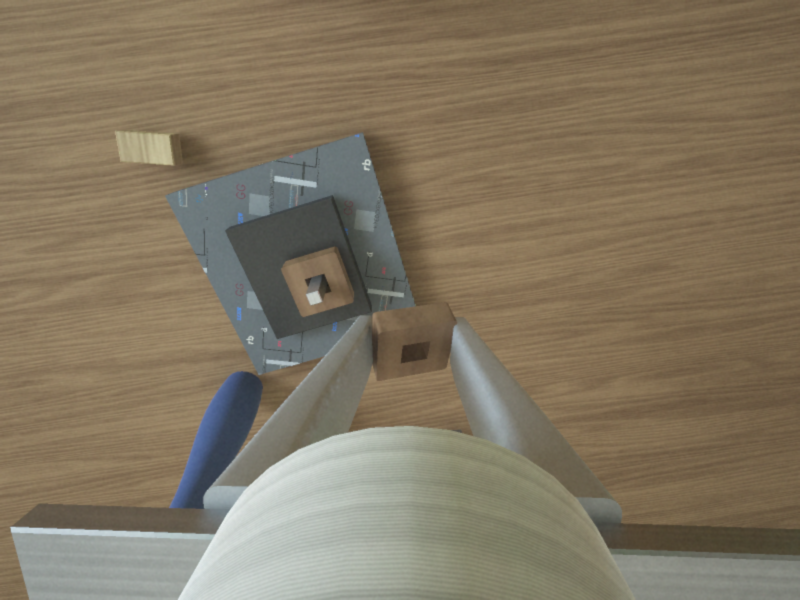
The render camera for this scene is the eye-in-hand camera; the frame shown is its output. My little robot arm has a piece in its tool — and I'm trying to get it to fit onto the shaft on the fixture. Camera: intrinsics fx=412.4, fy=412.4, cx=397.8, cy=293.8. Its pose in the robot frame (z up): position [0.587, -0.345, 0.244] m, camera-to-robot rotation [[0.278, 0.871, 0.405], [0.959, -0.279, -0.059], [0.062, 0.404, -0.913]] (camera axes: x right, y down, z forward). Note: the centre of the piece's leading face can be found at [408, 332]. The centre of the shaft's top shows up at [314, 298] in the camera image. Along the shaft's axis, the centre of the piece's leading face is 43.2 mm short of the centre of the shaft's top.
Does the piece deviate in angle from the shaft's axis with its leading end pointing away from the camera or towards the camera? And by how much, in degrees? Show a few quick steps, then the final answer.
Leading end at [408, 332]
10 mm back along its center line: [414, 351]
If it were straight, that would be at [410, 344]
The difference has a component of 6.9 px away from the camera
At about 2.18 px/mm, that's 6.9 / 2.18 = 3.2 mm
Its tail end leans asin(3.2 / 10) = 19° that way, so its leading end points towards the camera
So: 19° towards
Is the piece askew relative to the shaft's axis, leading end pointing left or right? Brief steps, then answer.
Leading end at [408, 332]
10 mm back along its center line: [414, 351]
If it were straight, that would be at [410, 344]
The difference has a component of 5.7 px right
At about 2.49 px/mm, that's 5.7 / 2.49 = 2.3 mm
Its tail end leans asin(2.3 / 10) = 13° that way, so its leading end points left
So: left
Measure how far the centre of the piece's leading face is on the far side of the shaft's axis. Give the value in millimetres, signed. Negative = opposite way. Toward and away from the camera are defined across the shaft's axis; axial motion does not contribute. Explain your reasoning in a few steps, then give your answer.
Leading end at [408, 332], shaft at [314, 298]
Gap along the axis ≈ 43.2 mm
Pushed straight on, it lands at [401, 291]
Its miss has a component of 13.1 px towards the camera
Scale that way ≈ 1.79 px/mm
Offset = 13.1 / 1.79 = 7.3 mm
So: -7.3
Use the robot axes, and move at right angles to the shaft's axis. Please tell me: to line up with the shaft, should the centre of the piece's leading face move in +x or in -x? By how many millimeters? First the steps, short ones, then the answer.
Move right ≈ -43.9 mm, along [0.38, 0.93, 0.00]
Move away from the camera ≈ 7.4 mm, along [0.93, -0.38, 0.00]
x: -43.9 × 0.38 + 7.4 × 0.93 = -9.8 mm
So: 9.8 mm -x
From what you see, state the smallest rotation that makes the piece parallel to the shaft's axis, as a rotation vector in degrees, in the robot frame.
[6, -22, 0]
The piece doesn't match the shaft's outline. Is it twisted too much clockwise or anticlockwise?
clockwise
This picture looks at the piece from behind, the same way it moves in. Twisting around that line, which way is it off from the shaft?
Clockwise.
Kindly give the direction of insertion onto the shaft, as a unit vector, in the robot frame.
[0.00, 0.00, -1.00]
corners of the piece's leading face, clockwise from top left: [372, 311], [448, 301], [438, 350], [370, 361]
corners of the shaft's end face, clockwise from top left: [306, 295], [317, 292], [321, 302], [310, 305]
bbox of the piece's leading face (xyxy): [370, 301, 448, 361]
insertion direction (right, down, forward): [-0.06, -0.40, 0.91]
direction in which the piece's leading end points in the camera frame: [-0.25, -0.68, 0.69]
